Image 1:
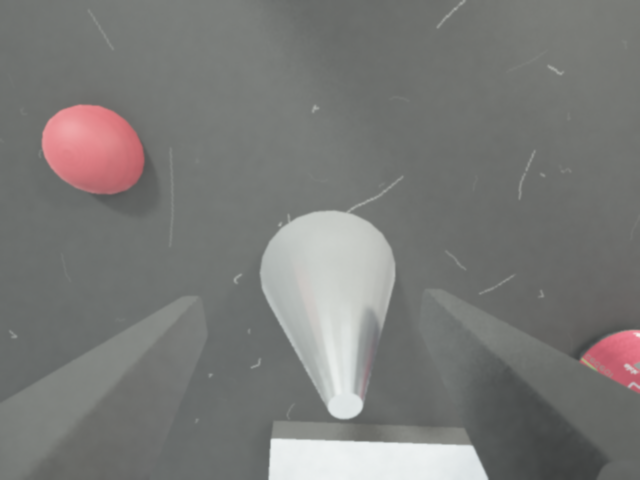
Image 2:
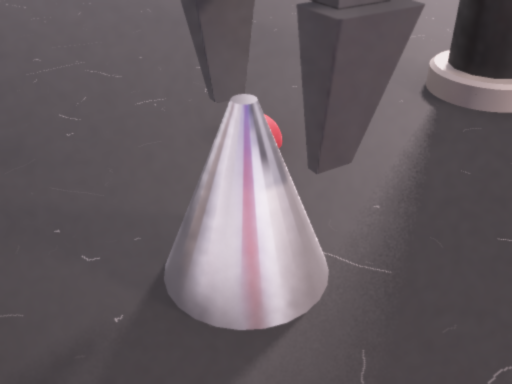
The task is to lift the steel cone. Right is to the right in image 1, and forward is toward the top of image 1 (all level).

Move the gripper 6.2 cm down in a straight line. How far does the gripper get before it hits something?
About 4.3 cm
